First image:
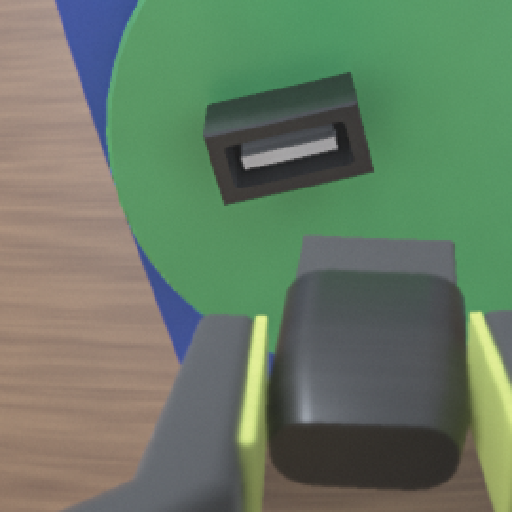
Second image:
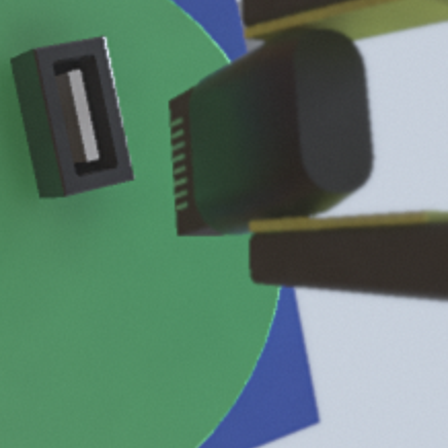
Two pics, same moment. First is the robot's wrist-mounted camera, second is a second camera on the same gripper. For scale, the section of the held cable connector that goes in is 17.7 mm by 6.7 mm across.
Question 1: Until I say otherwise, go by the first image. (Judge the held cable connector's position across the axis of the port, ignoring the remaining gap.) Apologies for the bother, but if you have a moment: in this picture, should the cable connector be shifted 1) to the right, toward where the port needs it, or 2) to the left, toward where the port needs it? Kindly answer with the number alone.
2
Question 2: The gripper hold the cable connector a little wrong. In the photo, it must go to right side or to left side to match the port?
Left side
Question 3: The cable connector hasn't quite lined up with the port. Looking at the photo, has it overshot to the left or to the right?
It has overshot to the right.
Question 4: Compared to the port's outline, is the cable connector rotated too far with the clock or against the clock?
with
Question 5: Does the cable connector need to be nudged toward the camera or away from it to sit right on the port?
Away from it
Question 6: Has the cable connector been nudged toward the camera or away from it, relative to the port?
Toward it
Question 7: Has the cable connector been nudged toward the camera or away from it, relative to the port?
Toward it
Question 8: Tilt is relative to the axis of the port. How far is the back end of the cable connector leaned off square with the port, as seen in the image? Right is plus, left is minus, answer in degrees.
-8°
